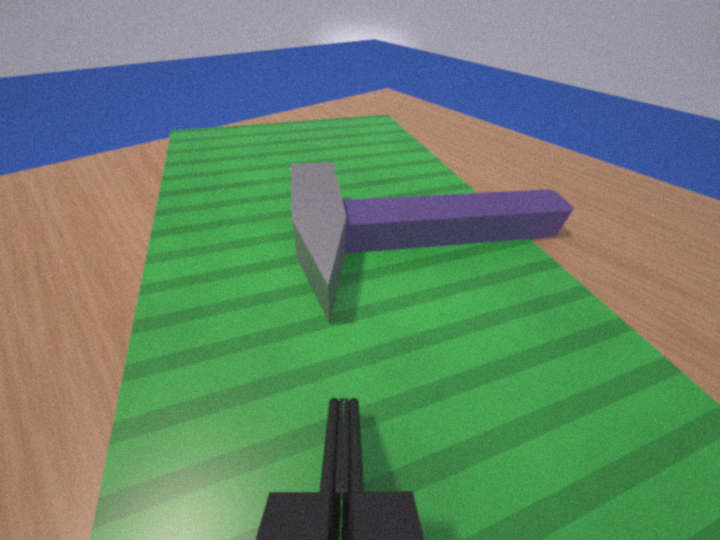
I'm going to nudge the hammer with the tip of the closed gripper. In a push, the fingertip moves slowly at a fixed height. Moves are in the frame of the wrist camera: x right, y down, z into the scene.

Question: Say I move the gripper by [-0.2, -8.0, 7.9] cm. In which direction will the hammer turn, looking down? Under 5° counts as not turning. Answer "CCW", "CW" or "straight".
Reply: straight
